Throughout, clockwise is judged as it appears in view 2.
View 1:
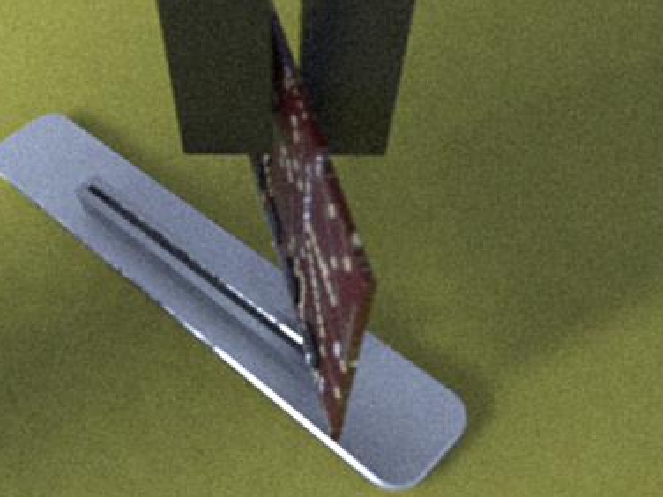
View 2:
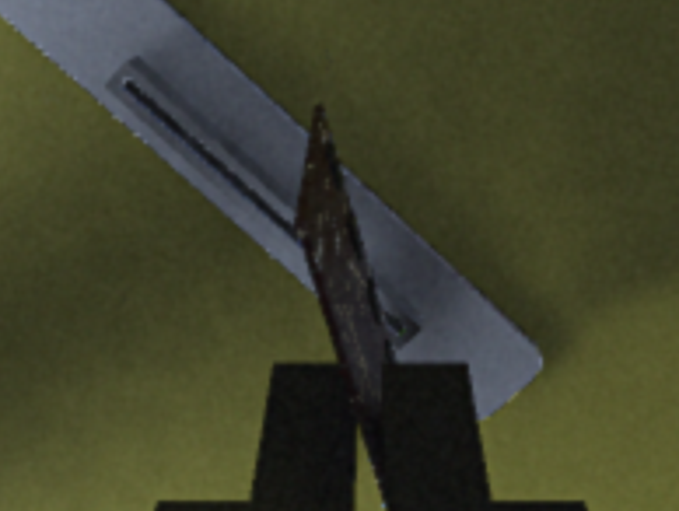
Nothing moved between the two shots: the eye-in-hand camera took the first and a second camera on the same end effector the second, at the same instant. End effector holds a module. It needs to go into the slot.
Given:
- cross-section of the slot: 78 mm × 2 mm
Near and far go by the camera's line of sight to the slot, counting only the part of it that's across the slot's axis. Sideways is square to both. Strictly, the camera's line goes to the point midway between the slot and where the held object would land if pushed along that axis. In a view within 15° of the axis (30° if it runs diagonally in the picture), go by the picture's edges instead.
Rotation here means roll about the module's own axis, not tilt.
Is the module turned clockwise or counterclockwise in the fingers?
counterclockwise
